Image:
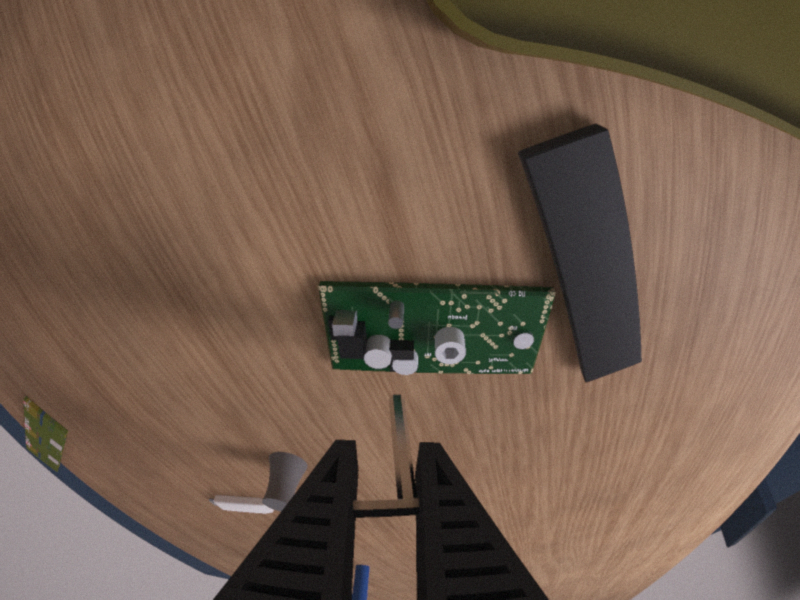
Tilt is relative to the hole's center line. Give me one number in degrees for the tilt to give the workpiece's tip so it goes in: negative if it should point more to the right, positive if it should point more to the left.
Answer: -7.8°

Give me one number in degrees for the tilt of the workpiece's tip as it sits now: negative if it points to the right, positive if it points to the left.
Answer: +7.8°

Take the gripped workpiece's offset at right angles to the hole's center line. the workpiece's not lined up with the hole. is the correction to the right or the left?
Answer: to the right

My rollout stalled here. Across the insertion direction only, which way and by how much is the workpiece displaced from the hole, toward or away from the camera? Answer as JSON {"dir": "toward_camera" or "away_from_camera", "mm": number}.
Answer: {"dir": "away_from_camera", "mm": 12.1}

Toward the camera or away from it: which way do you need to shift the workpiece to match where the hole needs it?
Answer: Toward

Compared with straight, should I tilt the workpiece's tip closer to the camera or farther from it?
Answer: Closer to the camera.

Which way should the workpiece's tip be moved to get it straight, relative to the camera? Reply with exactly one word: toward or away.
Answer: toward

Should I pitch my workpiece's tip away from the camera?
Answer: No.
